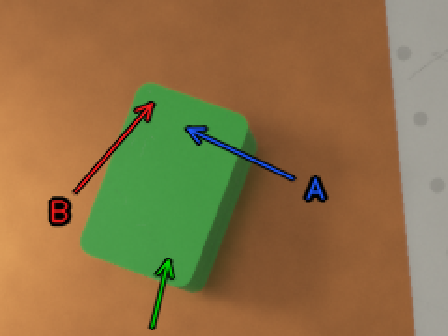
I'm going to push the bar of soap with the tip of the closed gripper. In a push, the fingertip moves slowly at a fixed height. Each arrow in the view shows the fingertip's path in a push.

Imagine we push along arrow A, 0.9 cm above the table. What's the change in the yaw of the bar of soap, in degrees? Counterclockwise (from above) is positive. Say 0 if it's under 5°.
34
